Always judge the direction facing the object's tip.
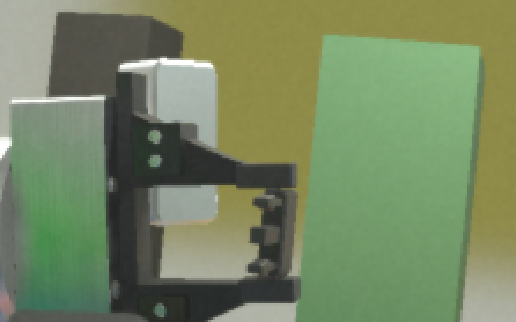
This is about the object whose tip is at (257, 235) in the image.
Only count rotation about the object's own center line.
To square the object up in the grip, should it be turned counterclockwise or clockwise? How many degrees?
7° counterclockwise

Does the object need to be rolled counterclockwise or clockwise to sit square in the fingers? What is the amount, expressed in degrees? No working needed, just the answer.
7° counterclockwise
